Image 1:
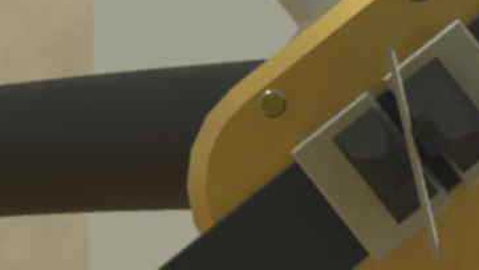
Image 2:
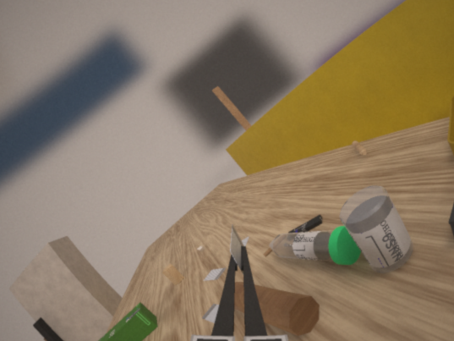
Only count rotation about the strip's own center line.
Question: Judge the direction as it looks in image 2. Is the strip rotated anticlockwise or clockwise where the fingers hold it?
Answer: anticlockwise
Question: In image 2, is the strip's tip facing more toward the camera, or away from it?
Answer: away
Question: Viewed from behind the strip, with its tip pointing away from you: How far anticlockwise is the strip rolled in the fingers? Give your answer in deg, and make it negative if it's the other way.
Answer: 26
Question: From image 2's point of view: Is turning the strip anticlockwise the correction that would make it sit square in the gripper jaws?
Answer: no
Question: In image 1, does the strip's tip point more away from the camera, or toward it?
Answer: toward
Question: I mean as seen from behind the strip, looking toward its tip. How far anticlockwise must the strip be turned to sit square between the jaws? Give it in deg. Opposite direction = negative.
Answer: -26
